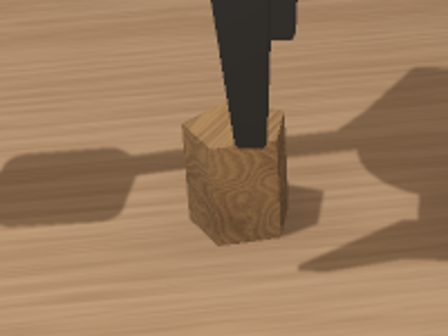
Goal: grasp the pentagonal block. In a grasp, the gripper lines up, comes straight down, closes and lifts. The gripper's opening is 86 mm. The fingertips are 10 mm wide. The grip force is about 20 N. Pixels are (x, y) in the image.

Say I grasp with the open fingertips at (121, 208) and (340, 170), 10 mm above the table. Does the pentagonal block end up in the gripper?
Yes.
